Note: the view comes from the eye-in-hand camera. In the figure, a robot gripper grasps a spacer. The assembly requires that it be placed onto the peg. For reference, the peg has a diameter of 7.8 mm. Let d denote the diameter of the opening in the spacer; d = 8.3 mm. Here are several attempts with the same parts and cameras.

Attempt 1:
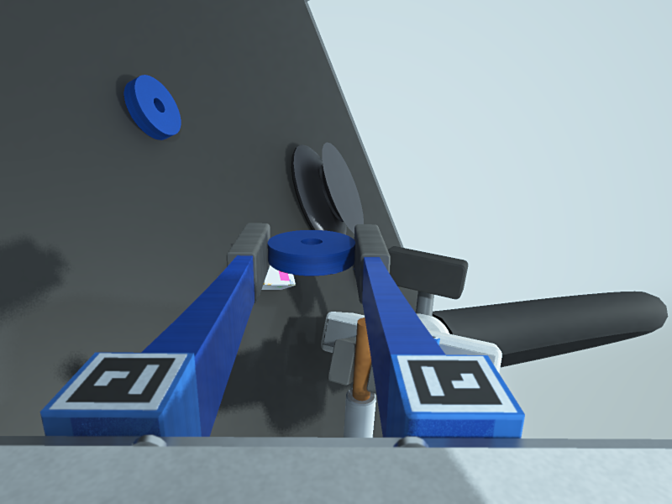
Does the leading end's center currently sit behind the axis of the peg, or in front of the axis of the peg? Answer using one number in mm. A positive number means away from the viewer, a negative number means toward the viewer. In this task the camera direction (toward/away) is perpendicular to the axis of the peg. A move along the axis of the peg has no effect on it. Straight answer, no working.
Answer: 0.0
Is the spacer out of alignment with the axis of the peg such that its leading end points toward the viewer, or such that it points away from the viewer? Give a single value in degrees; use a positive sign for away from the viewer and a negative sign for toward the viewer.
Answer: -3
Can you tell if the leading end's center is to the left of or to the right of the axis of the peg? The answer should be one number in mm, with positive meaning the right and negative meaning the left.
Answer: -23.1

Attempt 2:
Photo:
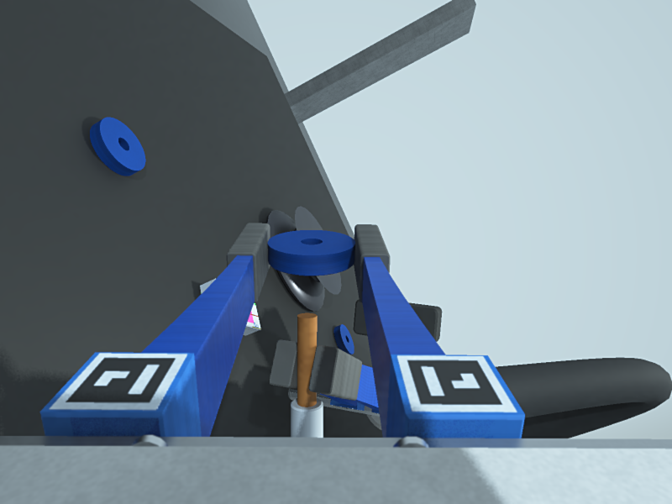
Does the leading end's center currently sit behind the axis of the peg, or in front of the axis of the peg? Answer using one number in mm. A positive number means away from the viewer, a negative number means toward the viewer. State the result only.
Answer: 0.6
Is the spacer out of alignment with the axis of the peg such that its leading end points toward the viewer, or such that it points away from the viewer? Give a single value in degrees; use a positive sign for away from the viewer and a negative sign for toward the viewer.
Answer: 11
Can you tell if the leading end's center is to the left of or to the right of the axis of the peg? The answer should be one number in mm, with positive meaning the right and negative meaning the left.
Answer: 1.7

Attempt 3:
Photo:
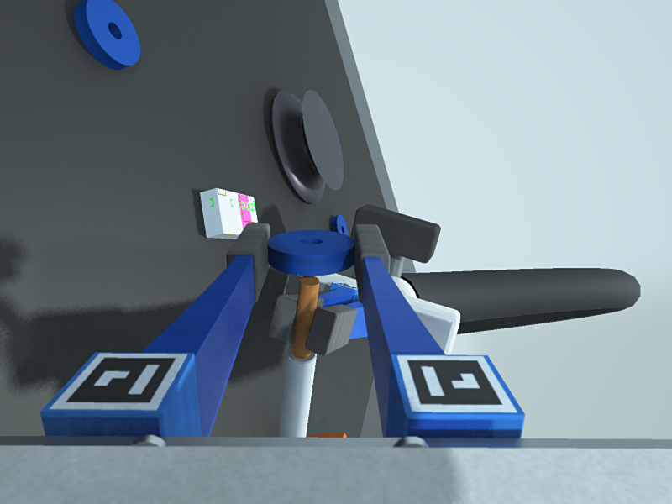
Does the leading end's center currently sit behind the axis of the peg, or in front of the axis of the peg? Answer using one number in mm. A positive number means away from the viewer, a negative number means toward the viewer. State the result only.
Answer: 1.4
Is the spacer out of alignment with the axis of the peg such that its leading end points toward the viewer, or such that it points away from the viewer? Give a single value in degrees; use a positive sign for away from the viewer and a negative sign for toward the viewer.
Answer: -9
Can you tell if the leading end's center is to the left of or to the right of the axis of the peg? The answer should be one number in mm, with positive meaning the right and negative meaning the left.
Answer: -0.1

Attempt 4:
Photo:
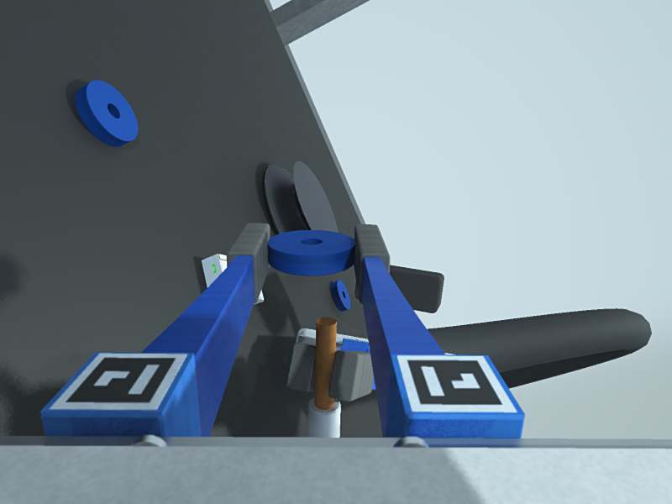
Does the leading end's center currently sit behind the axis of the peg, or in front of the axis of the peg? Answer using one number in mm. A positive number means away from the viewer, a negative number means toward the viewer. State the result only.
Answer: 10.8
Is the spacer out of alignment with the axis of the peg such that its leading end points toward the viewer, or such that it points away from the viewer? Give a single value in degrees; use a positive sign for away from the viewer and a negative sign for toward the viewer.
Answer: 2
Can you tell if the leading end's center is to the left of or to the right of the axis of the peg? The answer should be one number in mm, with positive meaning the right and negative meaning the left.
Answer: -6.1

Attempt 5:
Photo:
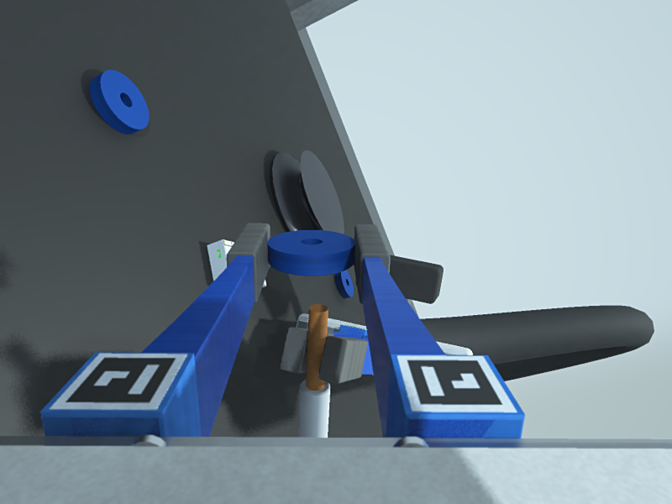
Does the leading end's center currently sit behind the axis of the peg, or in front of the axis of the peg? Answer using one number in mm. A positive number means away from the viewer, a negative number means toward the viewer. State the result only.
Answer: 0.0
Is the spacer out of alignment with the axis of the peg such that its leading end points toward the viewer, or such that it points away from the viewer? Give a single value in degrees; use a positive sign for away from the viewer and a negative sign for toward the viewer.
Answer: 0
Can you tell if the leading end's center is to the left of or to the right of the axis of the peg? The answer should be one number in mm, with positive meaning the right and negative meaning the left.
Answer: -3.5

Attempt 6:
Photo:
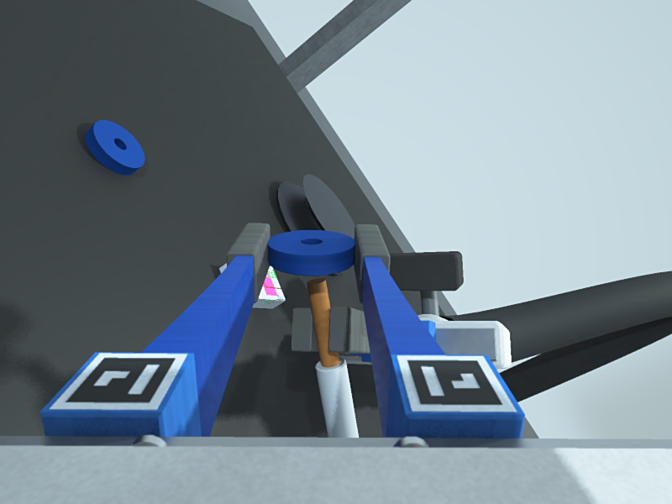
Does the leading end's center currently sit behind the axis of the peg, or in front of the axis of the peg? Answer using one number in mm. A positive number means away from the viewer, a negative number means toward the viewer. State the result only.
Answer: -5.1
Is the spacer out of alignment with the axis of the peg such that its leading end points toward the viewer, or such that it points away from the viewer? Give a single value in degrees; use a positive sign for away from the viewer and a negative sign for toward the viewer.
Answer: 7
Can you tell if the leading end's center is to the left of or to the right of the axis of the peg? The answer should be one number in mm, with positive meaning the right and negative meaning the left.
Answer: -0.3

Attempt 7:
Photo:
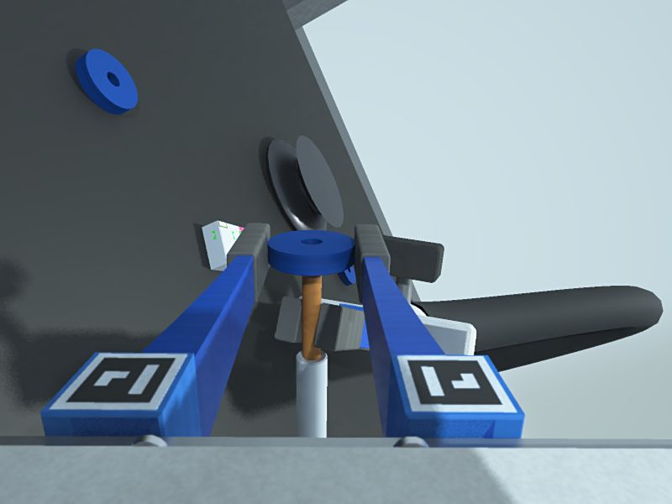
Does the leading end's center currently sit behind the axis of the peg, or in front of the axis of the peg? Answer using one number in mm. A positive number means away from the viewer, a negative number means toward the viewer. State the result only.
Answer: 0.0
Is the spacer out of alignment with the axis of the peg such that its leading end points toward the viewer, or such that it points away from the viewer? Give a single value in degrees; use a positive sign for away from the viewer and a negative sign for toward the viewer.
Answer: 0
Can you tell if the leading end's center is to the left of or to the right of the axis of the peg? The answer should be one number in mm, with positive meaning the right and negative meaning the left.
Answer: 0.0

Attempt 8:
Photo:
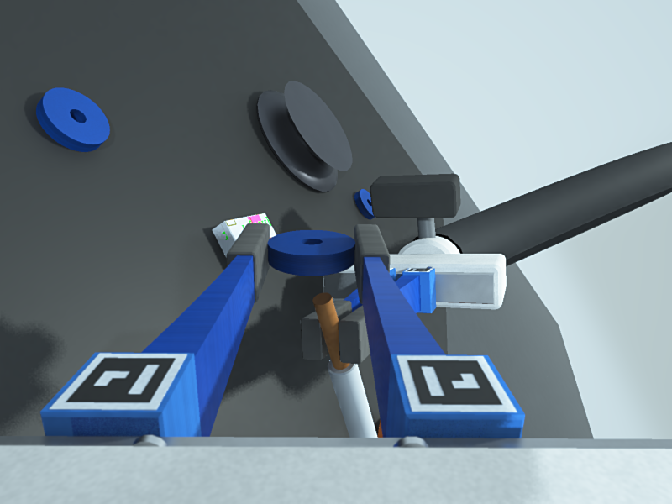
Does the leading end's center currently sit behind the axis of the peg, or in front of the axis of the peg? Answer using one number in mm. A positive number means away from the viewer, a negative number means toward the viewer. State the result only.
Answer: 4.4
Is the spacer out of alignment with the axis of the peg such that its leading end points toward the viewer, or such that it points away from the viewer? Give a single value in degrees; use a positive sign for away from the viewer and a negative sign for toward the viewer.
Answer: -11
